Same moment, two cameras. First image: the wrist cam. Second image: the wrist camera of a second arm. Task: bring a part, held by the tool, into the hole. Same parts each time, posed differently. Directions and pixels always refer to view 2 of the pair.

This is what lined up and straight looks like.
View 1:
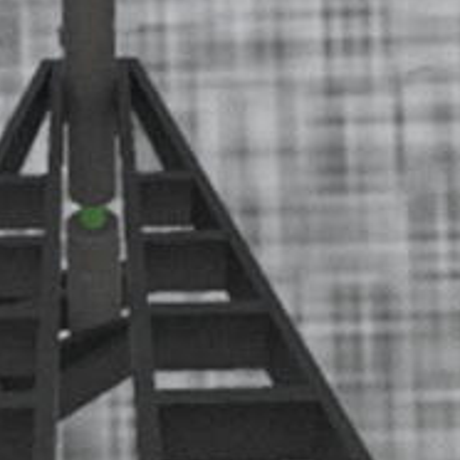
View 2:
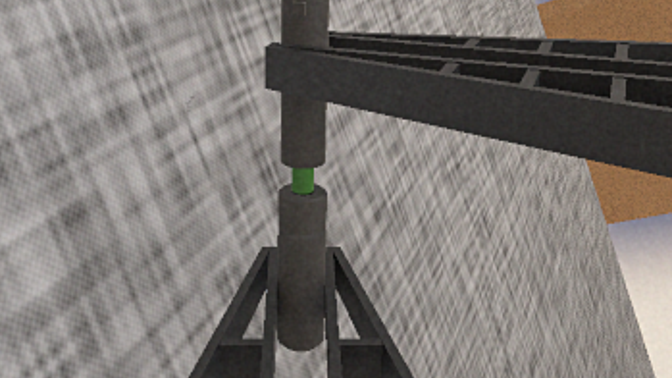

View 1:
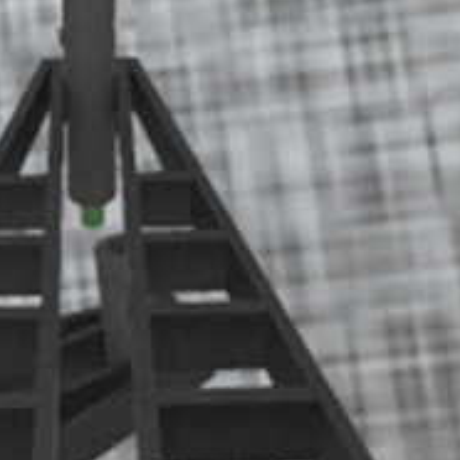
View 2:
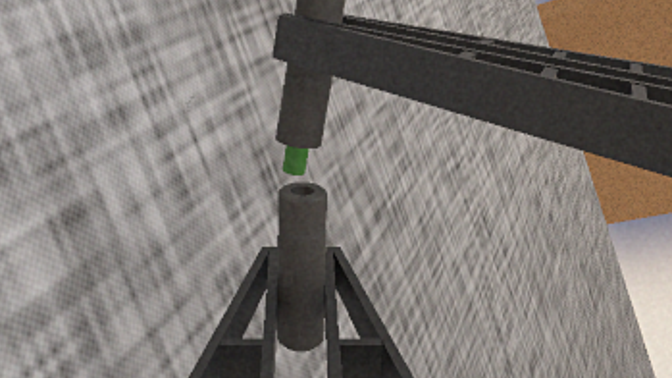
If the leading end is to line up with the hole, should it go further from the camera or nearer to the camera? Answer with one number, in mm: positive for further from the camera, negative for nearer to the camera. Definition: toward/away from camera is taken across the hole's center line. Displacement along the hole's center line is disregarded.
3.3
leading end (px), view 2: x=293, y=171
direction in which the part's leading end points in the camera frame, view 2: [-0.15, 0.96, 0.23]
